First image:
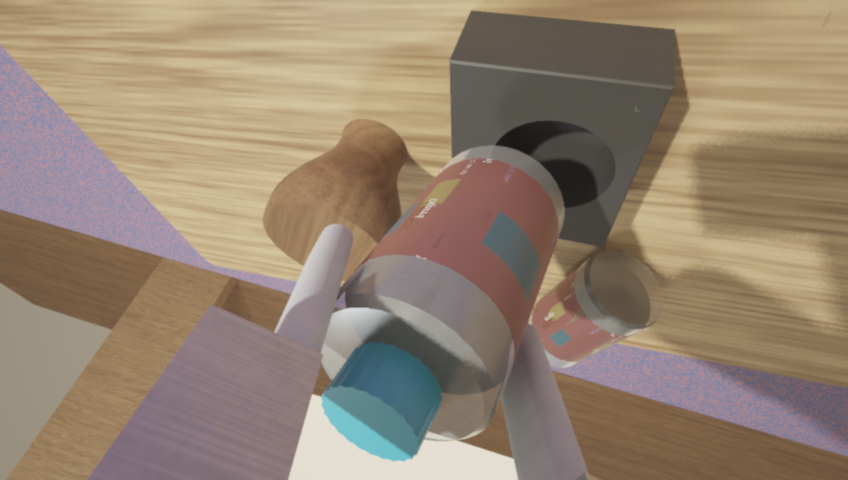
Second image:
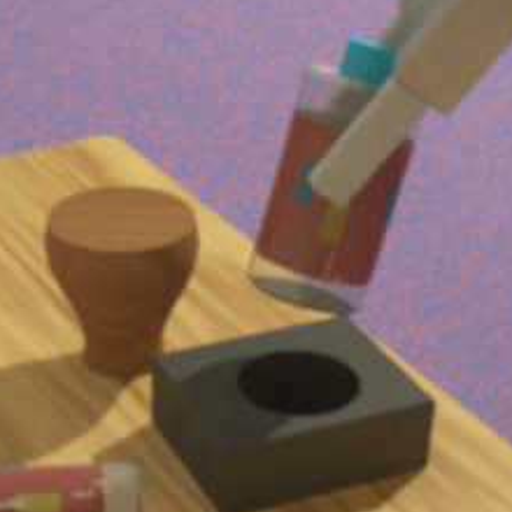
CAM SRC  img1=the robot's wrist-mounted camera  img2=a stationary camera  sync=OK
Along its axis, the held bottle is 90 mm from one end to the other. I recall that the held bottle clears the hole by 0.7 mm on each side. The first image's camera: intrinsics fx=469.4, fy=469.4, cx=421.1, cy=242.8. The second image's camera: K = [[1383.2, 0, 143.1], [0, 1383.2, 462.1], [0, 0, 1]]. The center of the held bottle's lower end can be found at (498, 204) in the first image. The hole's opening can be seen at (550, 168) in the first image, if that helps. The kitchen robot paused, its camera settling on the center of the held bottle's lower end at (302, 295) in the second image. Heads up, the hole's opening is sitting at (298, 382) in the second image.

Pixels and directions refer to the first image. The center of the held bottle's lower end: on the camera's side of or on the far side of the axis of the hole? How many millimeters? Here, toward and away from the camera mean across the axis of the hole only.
Camera's side, 6.6 mm
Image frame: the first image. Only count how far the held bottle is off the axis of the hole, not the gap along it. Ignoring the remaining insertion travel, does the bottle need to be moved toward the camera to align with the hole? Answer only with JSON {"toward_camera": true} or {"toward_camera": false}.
{"toward_camera": false}
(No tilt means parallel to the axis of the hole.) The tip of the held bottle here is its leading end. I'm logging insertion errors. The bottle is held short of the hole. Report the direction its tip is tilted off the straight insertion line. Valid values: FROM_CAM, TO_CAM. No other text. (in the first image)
FROM_CAM
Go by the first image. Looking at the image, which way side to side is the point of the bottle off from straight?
Right
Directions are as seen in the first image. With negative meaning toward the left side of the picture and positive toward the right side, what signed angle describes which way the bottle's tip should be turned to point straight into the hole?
-8°
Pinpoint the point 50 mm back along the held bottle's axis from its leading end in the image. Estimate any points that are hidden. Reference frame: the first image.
(443, 297)
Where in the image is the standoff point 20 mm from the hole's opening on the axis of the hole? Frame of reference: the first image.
(542, 209)
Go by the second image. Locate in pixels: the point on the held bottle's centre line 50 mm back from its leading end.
(343, 161)
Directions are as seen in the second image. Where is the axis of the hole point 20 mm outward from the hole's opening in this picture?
(301, 335)
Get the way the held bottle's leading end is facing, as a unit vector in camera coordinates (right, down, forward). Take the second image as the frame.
[-0.25, 0.90, 0.37]
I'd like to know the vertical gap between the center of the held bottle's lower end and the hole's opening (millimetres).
27.4 mm
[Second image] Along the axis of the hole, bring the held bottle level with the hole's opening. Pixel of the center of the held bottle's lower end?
(298, 358)
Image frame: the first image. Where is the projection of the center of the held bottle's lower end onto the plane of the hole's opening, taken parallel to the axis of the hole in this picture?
(513, 148)
